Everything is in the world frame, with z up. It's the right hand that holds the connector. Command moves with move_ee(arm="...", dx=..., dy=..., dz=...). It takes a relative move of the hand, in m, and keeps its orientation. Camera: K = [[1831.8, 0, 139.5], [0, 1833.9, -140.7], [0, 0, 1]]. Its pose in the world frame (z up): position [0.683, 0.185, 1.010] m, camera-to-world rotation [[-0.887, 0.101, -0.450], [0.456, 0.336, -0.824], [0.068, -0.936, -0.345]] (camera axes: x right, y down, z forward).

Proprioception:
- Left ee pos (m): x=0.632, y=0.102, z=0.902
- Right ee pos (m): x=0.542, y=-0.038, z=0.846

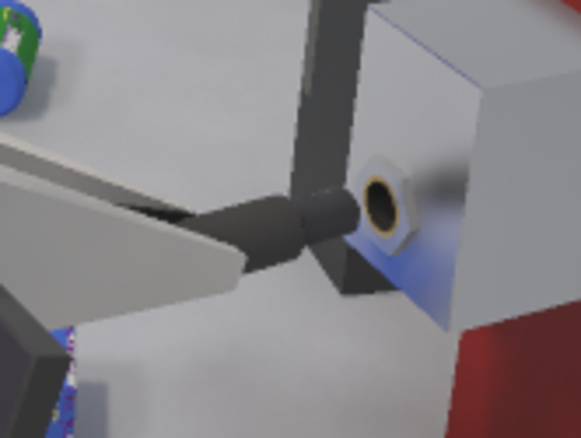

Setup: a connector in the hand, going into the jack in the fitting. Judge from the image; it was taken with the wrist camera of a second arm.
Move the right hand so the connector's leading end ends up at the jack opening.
move_ee(arm="right", dx=-0.006, dy=0.000, dz=-0.001)
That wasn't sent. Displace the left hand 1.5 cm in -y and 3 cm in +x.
move_ee(arm="left", dx=0.030, dy=-0.015, dz=0.000)
